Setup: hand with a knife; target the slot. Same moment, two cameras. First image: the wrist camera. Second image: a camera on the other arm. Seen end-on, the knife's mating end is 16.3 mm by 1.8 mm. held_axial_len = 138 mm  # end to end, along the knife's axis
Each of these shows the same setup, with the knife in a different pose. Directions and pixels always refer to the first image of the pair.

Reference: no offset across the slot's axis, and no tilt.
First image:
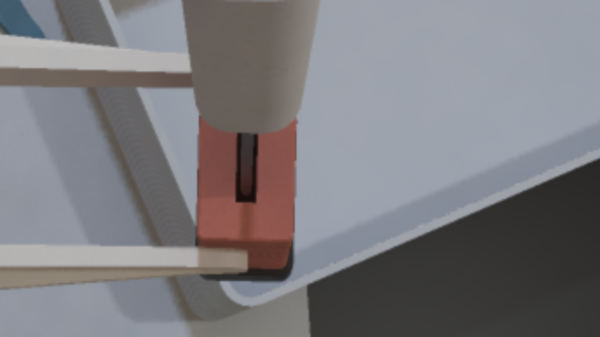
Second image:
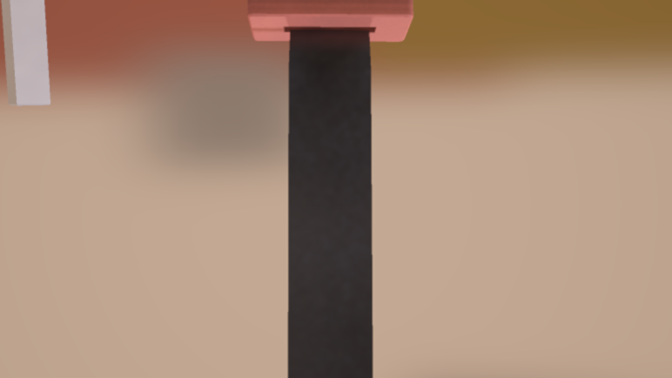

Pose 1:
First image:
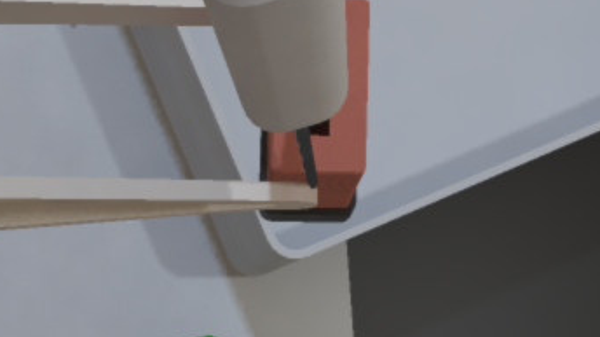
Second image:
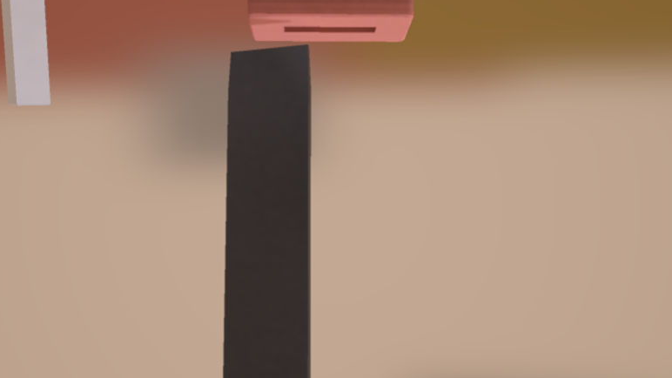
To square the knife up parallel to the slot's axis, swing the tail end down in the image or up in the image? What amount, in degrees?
0 degrees
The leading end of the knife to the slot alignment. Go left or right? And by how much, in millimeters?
Right, 3.4 mm
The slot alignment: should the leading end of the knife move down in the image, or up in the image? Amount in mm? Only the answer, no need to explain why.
Up, 11.7 mm
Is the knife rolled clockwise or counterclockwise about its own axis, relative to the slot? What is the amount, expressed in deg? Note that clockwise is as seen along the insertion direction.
Counterclockwise, 16 degrees
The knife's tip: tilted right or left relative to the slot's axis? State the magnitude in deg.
Right, 4 degrees
